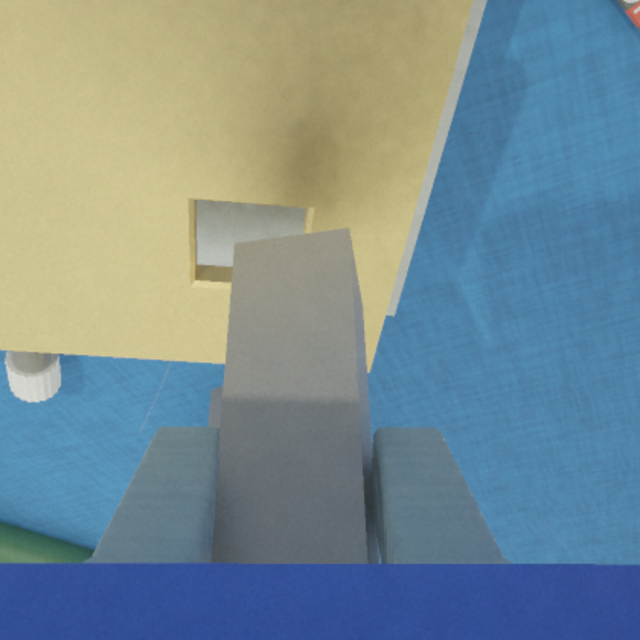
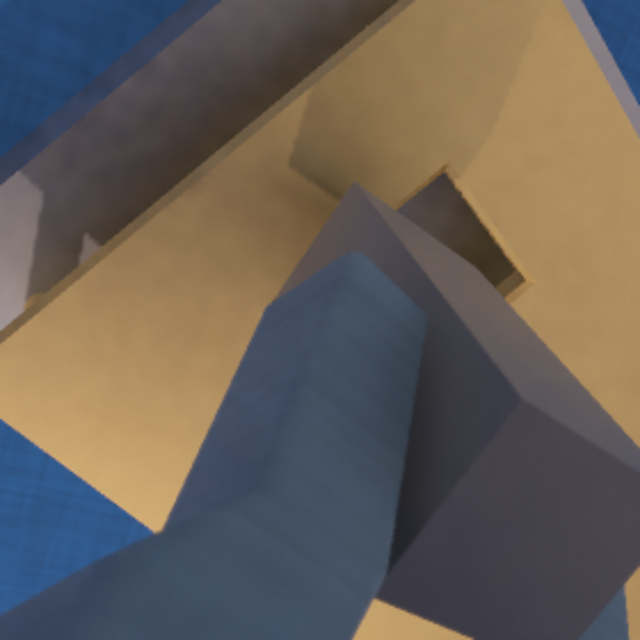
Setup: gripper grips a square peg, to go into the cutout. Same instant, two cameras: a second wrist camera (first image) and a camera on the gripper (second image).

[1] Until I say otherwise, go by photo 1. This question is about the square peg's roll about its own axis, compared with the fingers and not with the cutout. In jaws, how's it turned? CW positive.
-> -11°
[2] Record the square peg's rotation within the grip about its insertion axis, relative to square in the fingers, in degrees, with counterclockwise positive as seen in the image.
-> +11°
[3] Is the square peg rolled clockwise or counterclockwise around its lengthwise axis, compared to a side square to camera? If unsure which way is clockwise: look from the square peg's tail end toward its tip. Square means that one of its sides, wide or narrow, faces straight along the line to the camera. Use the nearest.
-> Counterclockwise
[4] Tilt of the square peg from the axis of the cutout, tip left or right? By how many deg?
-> 0°
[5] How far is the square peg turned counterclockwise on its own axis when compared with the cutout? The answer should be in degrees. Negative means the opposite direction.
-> +16
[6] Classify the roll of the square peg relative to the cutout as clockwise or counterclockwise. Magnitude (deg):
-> 16° counterclockwise
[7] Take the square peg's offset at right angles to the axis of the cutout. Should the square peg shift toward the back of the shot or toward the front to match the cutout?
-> Toward the back
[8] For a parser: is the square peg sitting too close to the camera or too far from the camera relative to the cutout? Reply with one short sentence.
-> It is too close to the camera.
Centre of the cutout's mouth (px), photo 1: (248, 249)
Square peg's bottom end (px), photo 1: (301, 276)
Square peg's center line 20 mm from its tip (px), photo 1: (301, 388)
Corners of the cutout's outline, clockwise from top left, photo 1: (193, 202), (308, 211), (297, 291), (194, 283)
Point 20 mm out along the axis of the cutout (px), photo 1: (242, 347)
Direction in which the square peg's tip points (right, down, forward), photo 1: [0.00, -0.80, 0.60]
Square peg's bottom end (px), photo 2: (374, 287)
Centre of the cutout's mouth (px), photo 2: (433, 275)
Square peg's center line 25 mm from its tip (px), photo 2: (436, 385)
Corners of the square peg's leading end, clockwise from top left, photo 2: (354, 180), (475, 267), (392, 382), (267, 309)
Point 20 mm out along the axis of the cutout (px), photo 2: (483, 338)
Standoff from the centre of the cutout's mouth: 10.8 mm
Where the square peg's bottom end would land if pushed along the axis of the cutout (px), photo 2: (354, 255)
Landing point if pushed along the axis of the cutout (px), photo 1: (301, 226)
